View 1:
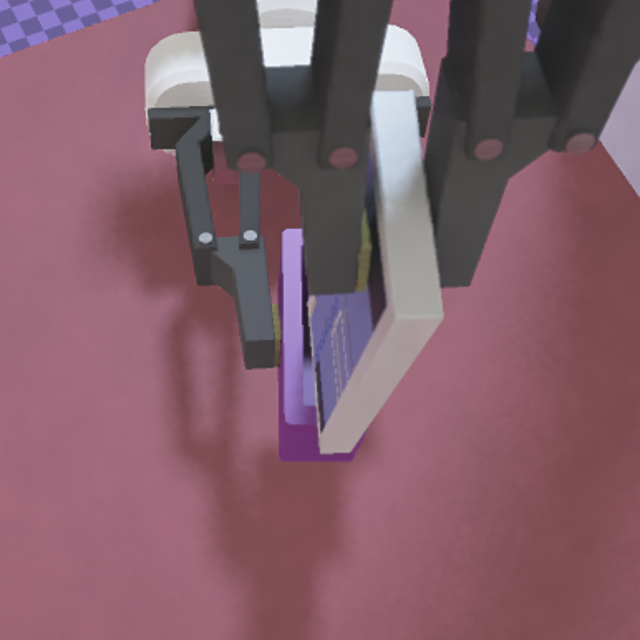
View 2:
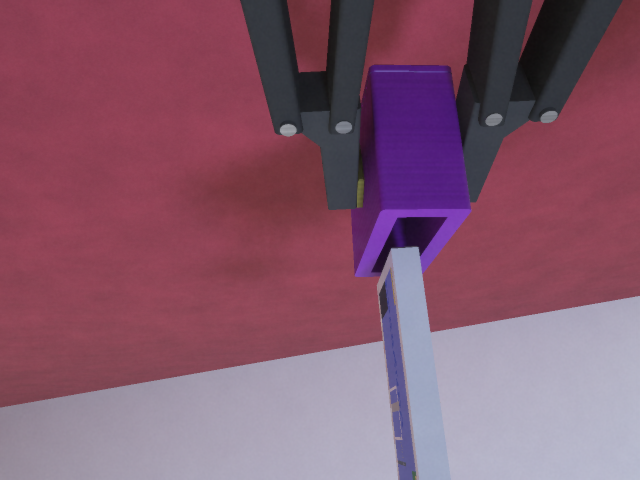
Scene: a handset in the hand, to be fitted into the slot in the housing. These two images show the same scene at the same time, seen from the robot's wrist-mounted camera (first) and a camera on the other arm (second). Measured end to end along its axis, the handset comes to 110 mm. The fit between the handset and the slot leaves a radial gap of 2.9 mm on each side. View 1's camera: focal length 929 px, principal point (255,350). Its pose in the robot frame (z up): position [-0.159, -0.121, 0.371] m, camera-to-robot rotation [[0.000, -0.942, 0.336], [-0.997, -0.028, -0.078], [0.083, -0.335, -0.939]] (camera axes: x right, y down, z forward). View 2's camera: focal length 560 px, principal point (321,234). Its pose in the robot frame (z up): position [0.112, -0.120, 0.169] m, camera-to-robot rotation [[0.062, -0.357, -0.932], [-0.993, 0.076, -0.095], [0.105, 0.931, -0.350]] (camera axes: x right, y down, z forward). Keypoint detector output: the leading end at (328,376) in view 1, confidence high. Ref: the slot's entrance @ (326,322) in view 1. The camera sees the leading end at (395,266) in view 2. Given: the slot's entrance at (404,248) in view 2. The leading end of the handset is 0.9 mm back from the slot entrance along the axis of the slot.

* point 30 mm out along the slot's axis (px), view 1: (335,282)
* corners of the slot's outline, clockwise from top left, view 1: (300,245), (347,245), (353,405), (303,405)
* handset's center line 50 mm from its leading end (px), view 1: (354,316)
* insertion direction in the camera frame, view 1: [-0.01, 0.34, 0.94]
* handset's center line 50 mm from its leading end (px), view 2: (413,415)
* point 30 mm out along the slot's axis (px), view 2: (413,340)
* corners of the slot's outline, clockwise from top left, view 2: (397,217), (447,216), (409,271), (370,272)
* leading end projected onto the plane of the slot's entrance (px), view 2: (394,264)
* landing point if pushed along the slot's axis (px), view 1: (327,377)
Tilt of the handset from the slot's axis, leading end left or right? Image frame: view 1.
left
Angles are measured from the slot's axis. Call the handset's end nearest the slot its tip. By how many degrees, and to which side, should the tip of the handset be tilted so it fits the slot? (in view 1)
3° to the right
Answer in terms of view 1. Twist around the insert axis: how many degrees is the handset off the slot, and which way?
3°, counterclockwise
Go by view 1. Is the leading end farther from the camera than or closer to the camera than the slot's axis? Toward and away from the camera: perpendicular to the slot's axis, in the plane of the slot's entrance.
closer
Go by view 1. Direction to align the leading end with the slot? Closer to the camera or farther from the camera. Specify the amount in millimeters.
farther, 17 mm
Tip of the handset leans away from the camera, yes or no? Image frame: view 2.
No
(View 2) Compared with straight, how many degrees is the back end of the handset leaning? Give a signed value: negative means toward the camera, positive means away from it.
+2°
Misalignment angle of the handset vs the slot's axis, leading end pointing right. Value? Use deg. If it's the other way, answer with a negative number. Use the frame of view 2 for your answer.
-2
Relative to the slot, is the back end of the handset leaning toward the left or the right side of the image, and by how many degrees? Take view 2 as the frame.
Toward the right side, 2 degrees
